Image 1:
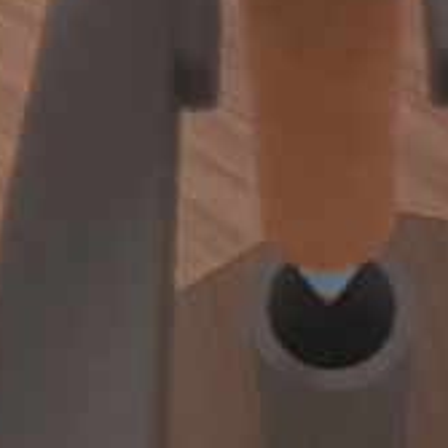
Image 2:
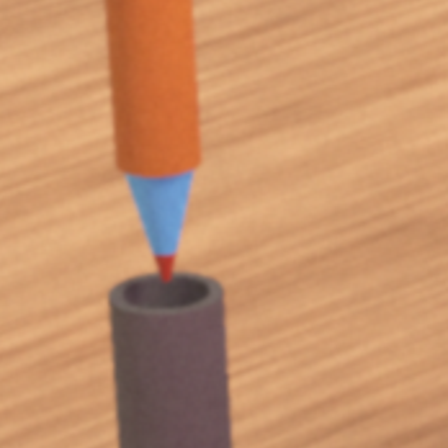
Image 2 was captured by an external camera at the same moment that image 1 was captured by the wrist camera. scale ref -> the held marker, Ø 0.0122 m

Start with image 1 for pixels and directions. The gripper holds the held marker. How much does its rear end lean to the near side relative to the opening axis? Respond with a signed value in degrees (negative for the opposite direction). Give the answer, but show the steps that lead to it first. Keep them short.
Lower end at x=329, y=296
30 mm back along its center line: x=324, y=134
If it were straight, that would be at x=324, y=134
The difference has a component of 0.4 px to the near side
At about 10.76 px/mm, that's 0.4 / 10.76 = 0.0 mm
Its rear end leans asin(0.0 / 30) = 0° that way
Answer: 0
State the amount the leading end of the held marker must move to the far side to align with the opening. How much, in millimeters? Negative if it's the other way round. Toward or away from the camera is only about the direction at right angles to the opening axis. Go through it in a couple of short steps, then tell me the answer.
Image 1: lower end at x=329, y=296, opening at x=331, y=306
Image 2: lower end at x=166, y=279, opening at x=165, y=292
Let g be the gap along the axis, d the offset away from image 1's camera, and s the offset to the right in image 1
s ≈ -0.2 mm
In image 1 it looks 0.9 mm out along the axis: 0.42 g + 0.91 d = 0.9
In image 2 it looks 1.8 mm out along the axis: 0.93 g - 0.09 d - 0.36 s = 1.8
Solving: g = 1.9 mm, d = 0.1 mm
Answer: -0.1
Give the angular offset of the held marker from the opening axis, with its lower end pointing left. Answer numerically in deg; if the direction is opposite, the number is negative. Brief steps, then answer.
Lower end at x=329, y=296
30 mm back along its center line: x=324, y=134
If it were straight, that would be at x=324, y=134
The difference has a component of 0.7 px right
At about 12.2 px/mm, that's 0.7 / 12.2 = 0.1 mm
Its rear end leans asin(0.1 / 30) = 0° that way
Answer: 0
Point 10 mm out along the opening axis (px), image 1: x=330, y=258
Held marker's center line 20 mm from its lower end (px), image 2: x=157, y=147
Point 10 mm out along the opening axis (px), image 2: x=161, y=226
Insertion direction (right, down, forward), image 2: [0.01, 0.91, 0.40]
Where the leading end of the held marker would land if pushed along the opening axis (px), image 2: x=167, y=292
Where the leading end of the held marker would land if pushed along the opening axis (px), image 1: x=329, y=305
